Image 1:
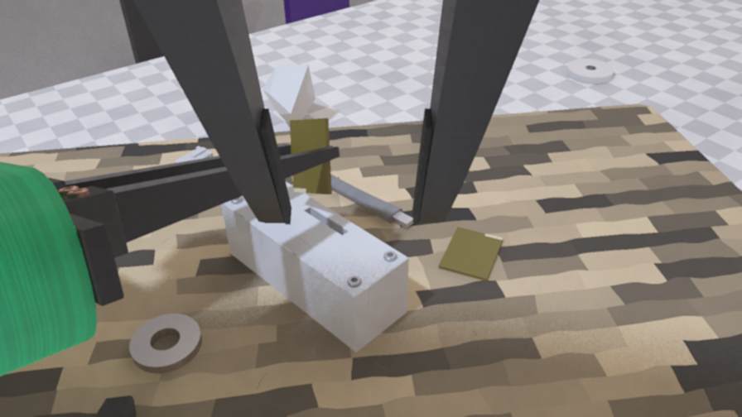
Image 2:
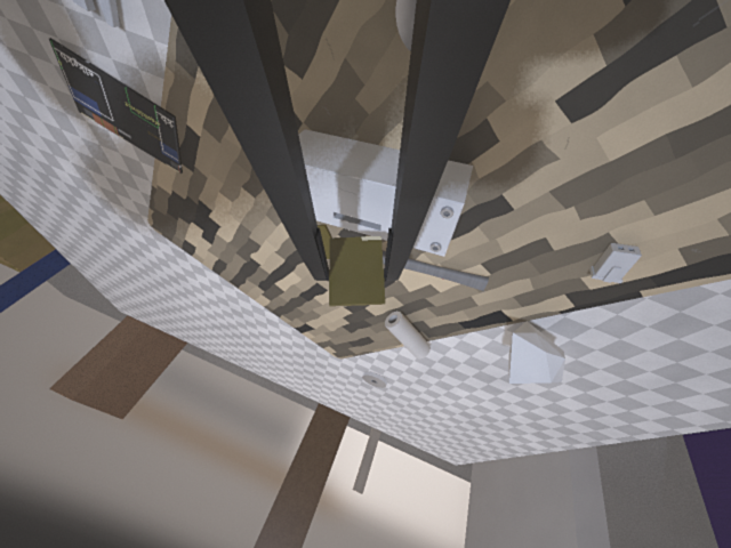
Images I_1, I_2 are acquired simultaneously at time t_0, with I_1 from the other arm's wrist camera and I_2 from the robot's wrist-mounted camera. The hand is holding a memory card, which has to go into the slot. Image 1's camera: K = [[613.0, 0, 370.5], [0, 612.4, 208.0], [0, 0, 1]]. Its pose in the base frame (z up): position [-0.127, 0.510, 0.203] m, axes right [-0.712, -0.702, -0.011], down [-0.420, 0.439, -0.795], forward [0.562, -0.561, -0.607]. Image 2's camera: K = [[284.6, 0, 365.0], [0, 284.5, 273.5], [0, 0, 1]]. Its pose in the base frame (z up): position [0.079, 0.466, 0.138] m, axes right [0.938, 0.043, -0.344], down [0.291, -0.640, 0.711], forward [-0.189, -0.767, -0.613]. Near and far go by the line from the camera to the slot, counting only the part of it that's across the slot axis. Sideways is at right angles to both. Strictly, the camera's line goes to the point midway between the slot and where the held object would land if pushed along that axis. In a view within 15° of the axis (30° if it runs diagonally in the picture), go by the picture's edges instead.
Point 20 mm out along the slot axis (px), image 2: x=341, y=247
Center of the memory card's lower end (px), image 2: x=355, y=237
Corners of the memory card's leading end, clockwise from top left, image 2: x=329, y=237, x=381, y=235, x=381, y=237, x=330, y=239

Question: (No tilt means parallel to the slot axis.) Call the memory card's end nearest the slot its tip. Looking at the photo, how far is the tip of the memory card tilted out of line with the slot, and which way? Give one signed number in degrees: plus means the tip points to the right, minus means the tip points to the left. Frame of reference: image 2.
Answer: -28°

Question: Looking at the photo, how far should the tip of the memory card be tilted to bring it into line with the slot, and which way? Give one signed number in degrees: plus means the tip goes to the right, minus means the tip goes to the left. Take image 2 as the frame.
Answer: 28°
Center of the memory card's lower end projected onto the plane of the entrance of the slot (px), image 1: x=314, y=218
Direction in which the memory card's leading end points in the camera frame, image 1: [0.04, 0.99, 0.13]

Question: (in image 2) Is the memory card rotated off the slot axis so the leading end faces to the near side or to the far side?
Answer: Near side

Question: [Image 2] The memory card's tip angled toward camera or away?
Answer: toward
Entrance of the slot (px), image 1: x=325, y=220
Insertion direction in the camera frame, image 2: [0.34, -0.71, 0.61]
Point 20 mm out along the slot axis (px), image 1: x=323, y=183
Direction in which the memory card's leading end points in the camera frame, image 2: [-0.04, -0.94, 0.34]
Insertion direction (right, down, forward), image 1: [0.01, 0.79, 0.61]
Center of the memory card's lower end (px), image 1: x=312, y=193
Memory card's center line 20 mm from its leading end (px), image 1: x=309, y=147
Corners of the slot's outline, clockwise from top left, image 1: x=303, y=210, x=310, y=206, x=348, y=231, x=342, y=235

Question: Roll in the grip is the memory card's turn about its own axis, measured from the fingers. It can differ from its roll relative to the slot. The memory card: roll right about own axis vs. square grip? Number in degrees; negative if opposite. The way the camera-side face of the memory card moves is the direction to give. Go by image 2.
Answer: -1
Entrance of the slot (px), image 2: x=356, y=221

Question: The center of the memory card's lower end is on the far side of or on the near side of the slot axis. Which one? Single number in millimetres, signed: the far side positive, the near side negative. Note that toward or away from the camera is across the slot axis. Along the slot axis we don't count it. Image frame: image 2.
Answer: -4.2

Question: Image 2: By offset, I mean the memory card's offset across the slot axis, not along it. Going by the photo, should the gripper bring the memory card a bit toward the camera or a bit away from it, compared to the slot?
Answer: A bit away from the camera, 4.2 mm.
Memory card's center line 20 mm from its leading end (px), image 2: x=356, y=278
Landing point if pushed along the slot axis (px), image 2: x=365, y=219
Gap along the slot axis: 14.0 mm
